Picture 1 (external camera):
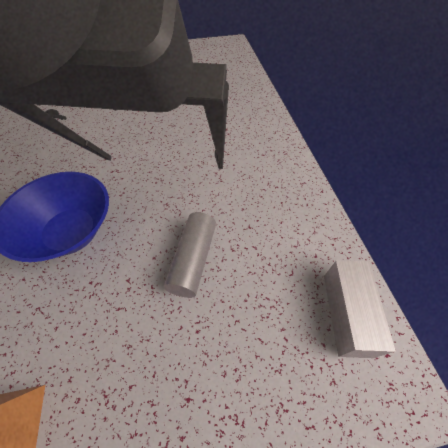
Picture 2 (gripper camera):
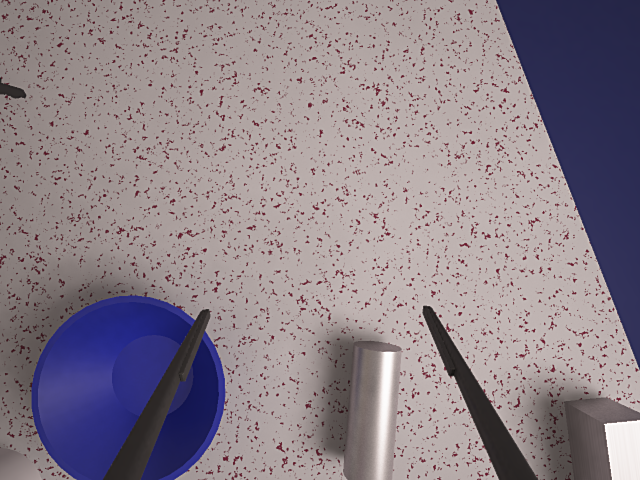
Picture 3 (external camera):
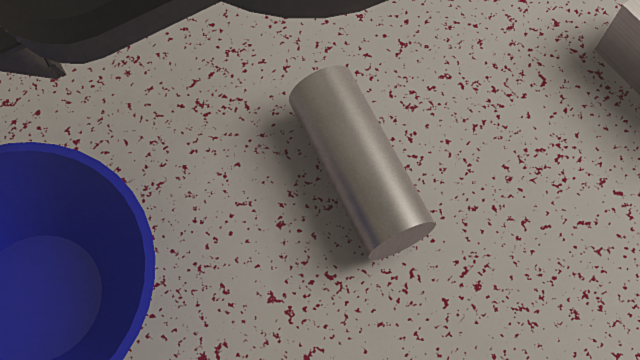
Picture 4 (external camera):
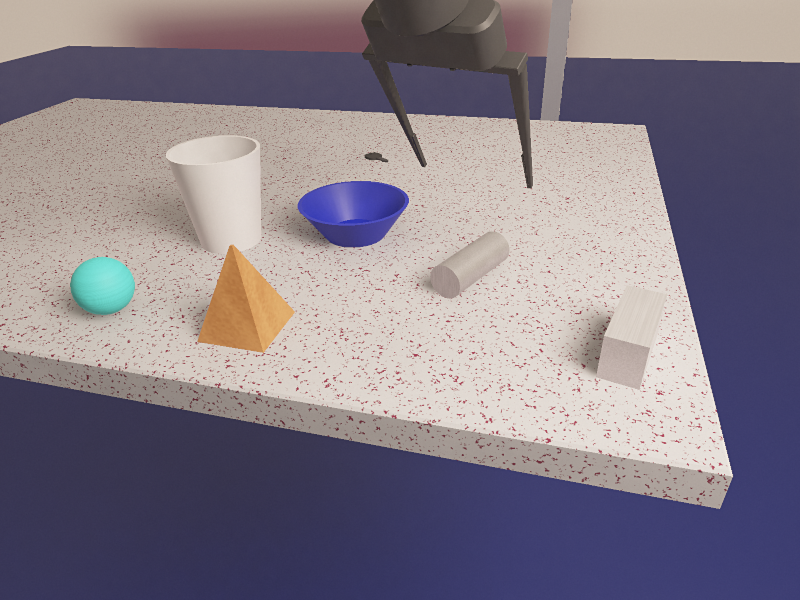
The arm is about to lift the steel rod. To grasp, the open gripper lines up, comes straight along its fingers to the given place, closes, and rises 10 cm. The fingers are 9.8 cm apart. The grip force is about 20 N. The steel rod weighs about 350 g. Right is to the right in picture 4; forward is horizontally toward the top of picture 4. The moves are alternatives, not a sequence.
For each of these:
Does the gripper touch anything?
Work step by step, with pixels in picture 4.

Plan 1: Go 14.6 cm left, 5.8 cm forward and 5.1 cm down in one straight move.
Path of the gripper's tip: (474, 175) to (319, 207)
Height above the table: 6.1 cm to 1.1 cm
After 9.3 cm, a finger hits the bowl at (338, 184).
Answer: Yes.

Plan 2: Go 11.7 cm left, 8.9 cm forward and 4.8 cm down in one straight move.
Path of the gripper's tip: (474, 175) to (350, 191)
Height above the table: 6.1 cm to 1.4 cm
After 13.2 cm, a finger hits the bowl at (401, 190).
Answer: Yes.

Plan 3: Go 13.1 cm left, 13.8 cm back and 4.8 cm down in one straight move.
Path of the gripper's tip: (474, 175) to (308, 315)
Height above the table: 6.1 cm to 1.3 cm
After 18.7 cm, a finger hits the wooden pyramid at (231, 257).
Answer: Yes.
